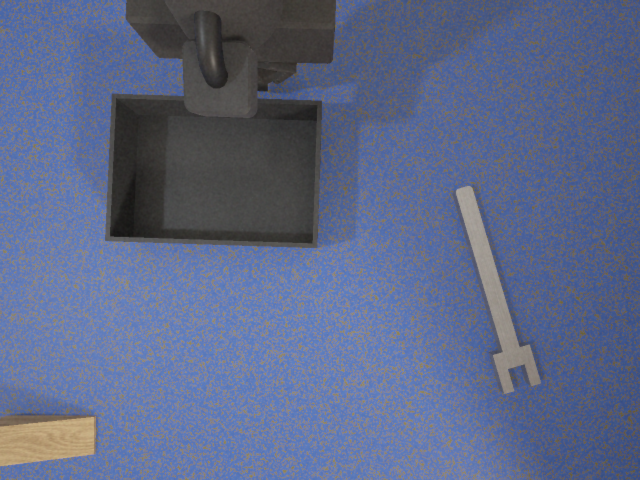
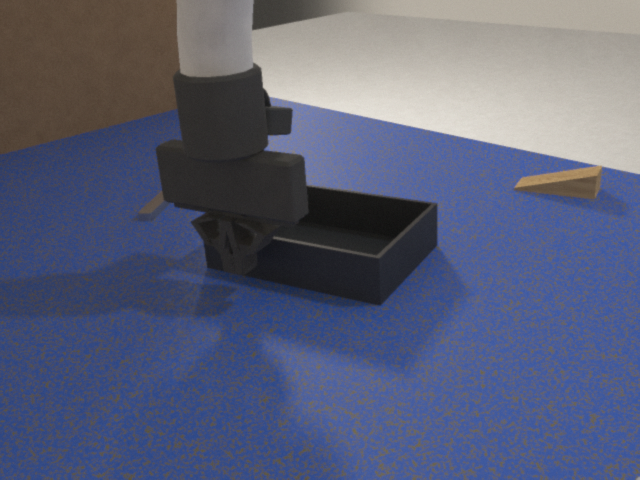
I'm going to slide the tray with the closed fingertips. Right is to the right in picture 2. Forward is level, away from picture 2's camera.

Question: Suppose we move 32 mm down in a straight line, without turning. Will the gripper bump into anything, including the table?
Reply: Yes.
